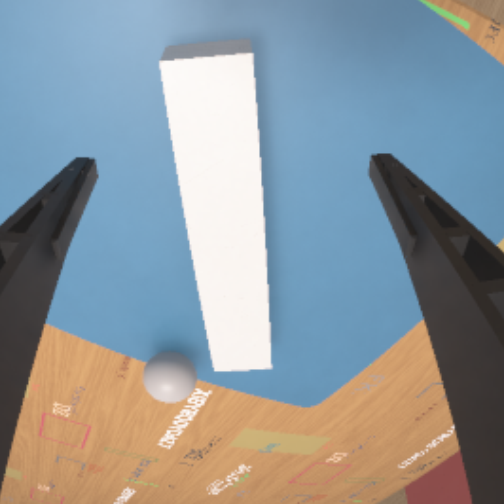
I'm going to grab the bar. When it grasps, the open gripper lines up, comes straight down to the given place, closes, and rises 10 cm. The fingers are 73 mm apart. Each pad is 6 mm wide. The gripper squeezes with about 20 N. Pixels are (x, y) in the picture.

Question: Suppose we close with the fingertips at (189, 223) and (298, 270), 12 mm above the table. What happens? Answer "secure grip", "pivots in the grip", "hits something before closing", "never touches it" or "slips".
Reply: hits something before closing
